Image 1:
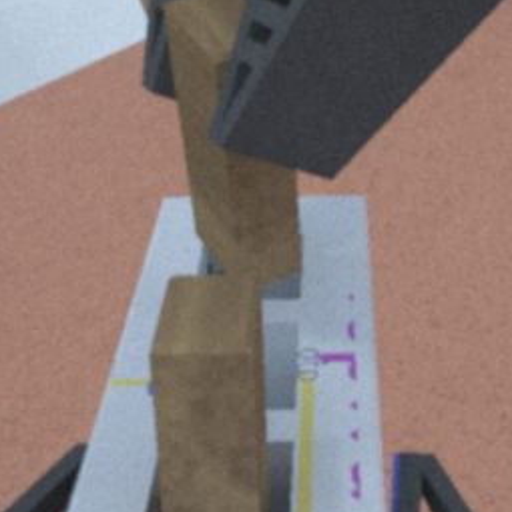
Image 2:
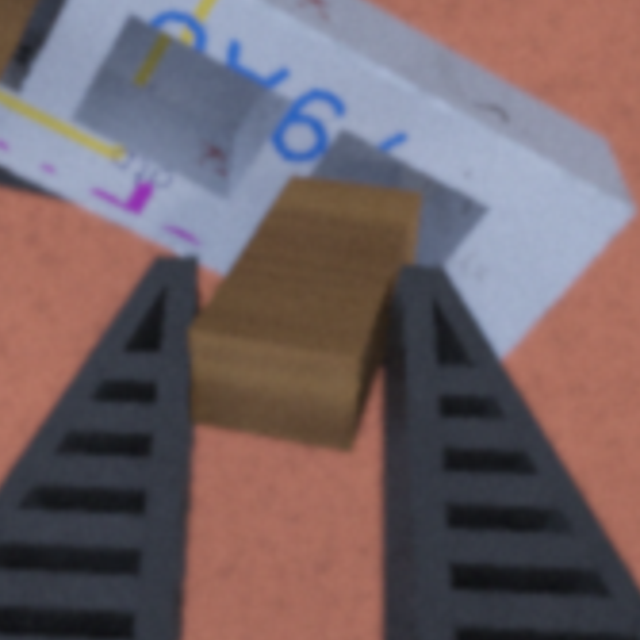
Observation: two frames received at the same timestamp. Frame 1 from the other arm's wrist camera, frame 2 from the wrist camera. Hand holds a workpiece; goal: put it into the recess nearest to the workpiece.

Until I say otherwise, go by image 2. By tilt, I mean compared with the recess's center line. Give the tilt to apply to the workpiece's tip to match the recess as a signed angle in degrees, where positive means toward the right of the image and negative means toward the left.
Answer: -11.8°

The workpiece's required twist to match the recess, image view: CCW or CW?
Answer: CW

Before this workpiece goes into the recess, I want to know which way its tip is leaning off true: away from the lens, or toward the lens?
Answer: Away from the lens

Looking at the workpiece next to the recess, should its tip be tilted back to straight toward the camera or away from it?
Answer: Its tip should be tilted back toward the camera.

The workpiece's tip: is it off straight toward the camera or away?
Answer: Away, by 10.7°.

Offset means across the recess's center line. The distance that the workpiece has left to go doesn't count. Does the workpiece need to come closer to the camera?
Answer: No.

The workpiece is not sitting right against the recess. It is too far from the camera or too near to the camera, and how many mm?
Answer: Too near to the camera, by 2.1 mm.

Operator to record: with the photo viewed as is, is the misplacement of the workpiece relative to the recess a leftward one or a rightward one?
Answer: Leftward

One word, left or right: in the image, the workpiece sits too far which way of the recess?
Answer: left

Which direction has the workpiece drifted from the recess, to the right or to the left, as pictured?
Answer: It has drifted to the left.
